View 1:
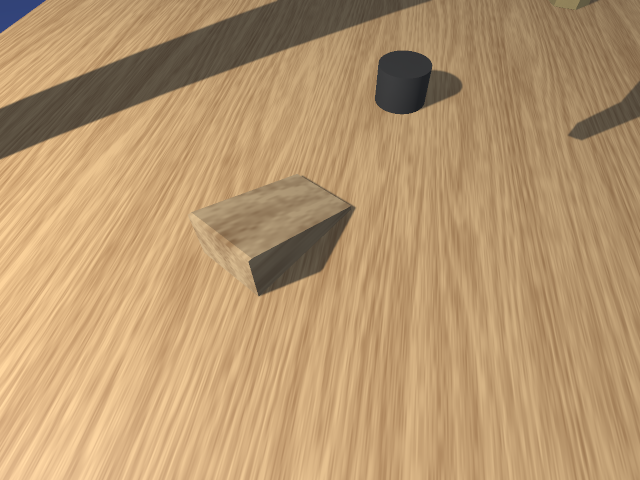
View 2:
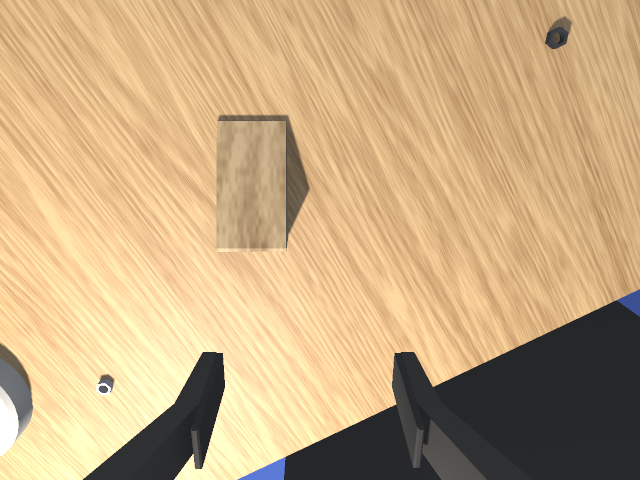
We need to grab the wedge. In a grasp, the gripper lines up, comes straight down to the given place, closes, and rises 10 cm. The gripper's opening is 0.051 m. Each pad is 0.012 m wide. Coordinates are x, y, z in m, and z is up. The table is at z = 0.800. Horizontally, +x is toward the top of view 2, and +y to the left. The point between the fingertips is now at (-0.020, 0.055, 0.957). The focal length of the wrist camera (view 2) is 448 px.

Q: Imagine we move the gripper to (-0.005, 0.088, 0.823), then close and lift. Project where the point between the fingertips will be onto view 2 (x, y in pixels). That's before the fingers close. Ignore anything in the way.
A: (252, 206)

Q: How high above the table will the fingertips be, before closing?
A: 0.023 m

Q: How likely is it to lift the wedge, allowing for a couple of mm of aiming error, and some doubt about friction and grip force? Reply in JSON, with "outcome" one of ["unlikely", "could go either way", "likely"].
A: {"outcome": "could go either way"}
